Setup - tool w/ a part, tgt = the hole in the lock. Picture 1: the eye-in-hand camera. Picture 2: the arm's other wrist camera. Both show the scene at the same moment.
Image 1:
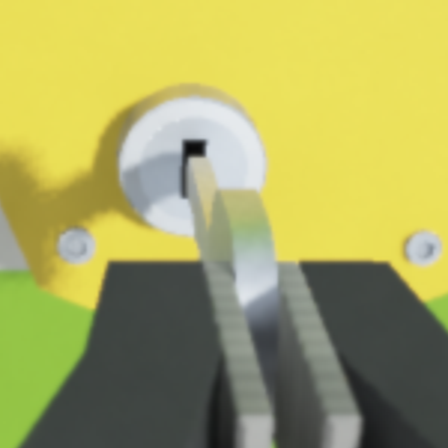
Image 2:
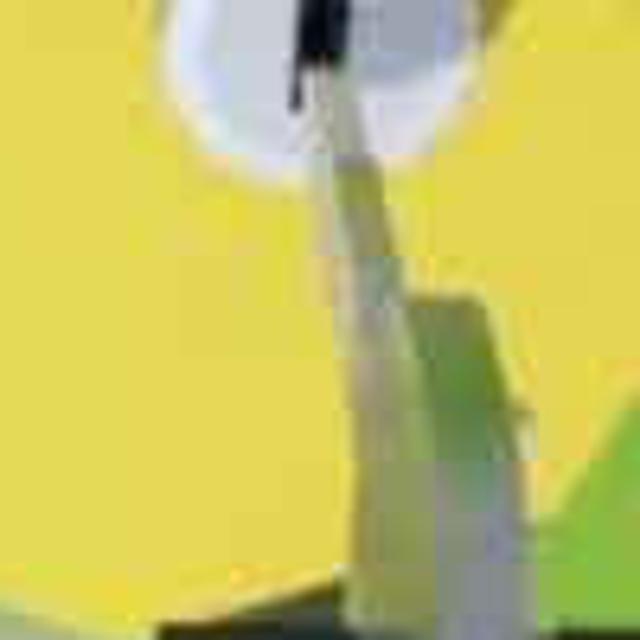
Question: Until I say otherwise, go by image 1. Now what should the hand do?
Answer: It's lined up and straight, so guide it straight in.
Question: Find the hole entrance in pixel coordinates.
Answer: (193, 169)
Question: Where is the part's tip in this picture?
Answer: (196, 177)
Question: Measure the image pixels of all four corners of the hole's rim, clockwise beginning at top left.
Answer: (182, 138), (207, 138), (204, 199), (180, 199)
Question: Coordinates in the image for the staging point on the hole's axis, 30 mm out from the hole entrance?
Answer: (218, 261)
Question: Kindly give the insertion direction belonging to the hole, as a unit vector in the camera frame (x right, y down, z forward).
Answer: [0.00, -0.42, 0.91]
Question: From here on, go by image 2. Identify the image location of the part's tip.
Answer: (325, 83)
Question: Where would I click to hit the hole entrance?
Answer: (320, 52)
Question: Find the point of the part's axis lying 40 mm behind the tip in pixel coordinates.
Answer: (415, 552)
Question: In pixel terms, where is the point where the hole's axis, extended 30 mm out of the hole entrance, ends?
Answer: (381, 370)
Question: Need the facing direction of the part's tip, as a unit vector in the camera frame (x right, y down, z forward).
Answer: [-0.03, -0.64, 0.77]
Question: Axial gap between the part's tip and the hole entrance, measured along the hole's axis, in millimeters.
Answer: 3 mm
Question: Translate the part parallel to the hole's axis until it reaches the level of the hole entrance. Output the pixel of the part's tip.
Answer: (319, 53)
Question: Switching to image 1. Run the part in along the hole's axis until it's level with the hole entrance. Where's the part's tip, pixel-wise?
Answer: (193, 168)
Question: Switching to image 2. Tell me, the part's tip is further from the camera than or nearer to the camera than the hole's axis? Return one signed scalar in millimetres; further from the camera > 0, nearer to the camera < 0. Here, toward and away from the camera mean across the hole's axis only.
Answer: 0
